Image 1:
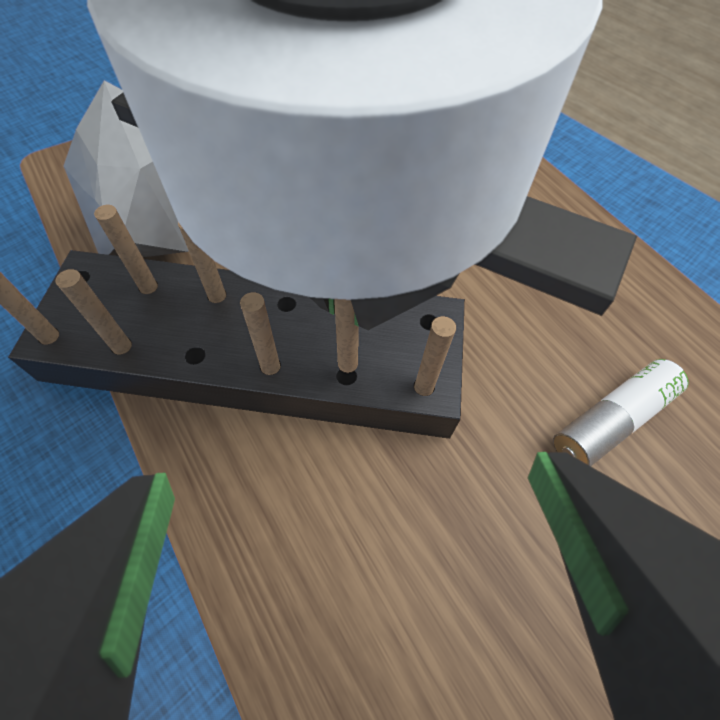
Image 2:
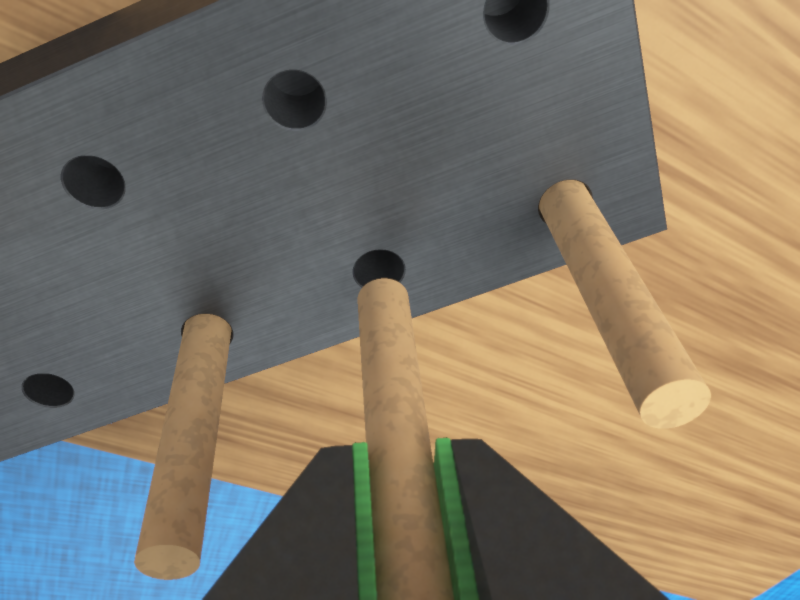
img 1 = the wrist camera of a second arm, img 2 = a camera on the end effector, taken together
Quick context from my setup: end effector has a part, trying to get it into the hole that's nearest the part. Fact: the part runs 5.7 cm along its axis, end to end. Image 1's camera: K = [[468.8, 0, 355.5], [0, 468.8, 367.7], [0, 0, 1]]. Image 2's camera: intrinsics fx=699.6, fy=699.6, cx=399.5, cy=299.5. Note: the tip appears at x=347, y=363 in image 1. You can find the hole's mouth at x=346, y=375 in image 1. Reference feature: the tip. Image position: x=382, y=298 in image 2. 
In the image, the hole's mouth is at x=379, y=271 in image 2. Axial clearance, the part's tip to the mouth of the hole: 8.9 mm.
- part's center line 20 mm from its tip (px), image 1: x=347, y=336
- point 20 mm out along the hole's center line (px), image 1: x=346, y=351
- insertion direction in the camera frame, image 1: [-0.02, 0.48, 0.87]
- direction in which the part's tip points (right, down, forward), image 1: [-0.01, 0.49, 0.87]
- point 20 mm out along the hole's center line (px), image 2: x=389, y=351
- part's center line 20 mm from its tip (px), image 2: x=392, y=389
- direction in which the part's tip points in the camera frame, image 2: [-0.08, -0.62, 0.78]
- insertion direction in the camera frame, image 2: [-0.10, -0.62, 0.78]
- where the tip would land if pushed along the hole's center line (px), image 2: x=378, y=266
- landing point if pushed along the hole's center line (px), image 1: x=347, y=373
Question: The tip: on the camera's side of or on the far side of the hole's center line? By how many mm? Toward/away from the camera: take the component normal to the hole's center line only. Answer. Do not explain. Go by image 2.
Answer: 1.0 mm to the camera's side
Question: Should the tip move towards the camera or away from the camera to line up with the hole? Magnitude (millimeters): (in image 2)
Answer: 1.0 mm away
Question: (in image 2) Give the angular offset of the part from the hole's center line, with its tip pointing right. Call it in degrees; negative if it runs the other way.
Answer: 1
